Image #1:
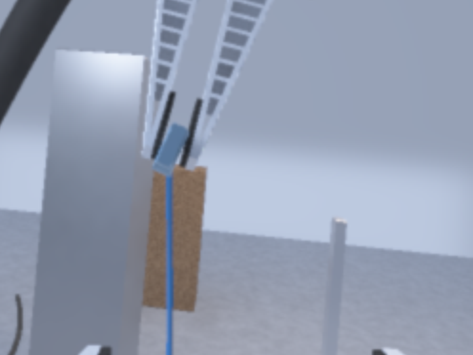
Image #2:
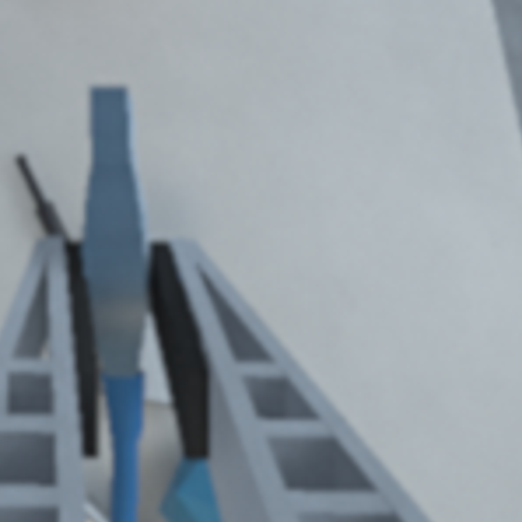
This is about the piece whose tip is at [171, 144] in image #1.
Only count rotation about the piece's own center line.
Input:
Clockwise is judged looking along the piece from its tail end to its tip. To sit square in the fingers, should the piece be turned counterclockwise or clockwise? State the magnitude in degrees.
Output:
8.6° clockwise

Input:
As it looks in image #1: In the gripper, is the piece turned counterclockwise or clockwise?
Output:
clockwise

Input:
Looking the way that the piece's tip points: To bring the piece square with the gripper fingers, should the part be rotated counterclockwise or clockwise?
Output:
clockwise

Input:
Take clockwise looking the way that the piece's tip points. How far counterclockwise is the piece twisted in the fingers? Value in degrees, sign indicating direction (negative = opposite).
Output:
8.6
